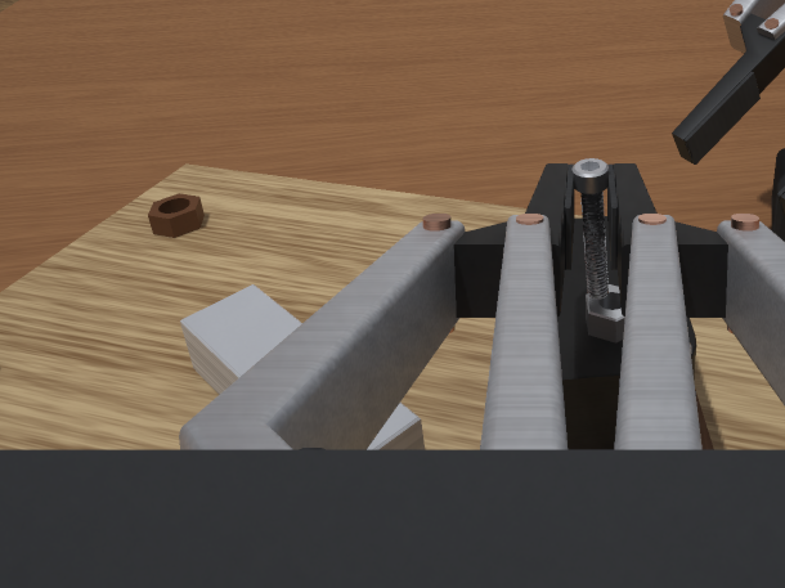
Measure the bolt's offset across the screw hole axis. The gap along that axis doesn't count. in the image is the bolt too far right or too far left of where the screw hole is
too far left
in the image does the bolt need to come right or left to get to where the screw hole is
right
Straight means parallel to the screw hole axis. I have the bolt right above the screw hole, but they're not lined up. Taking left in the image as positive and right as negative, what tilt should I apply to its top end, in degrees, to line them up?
-3.1°
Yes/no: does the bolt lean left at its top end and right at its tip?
yes
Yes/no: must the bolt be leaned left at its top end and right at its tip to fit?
no
